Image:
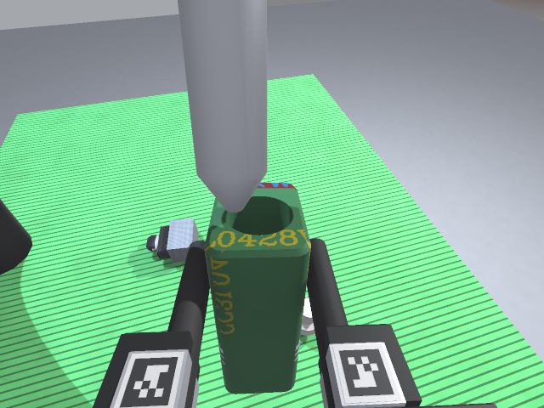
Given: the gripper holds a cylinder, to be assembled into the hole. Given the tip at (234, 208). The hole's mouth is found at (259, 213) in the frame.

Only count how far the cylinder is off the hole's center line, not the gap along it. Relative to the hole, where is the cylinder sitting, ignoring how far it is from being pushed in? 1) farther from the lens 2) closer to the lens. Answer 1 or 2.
1
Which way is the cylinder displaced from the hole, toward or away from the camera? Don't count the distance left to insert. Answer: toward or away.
away
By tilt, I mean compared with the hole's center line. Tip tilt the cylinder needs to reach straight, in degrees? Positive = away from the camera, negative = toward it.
+8°
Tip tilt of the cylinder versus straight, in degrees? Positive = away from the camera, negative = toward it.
-8°
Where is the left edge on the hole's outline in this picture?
(225, 215)
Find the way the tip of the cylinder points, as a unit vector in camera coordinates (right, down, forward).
[-0.01, 0.91, 0.42]
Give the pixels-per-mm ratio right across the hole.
2.3
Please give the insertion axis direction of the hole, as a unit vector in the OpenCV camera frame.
[-0.02, 0.84, 0.54]
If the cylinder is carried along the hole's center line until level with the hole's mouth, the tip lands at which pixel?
(234, 212)
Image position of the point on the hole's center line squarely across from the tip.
(259, 210)
